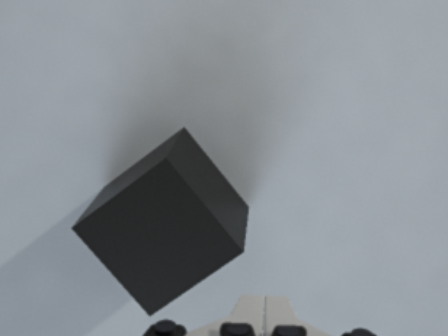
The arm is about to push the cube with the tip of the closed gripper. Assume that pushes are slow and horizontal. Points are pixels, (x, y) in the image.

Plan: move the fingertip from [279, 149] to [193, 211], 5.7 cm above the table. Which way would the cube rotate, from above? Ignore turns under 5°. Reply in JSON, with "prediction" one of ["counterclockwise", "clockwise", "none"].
{"prediction": "none"}
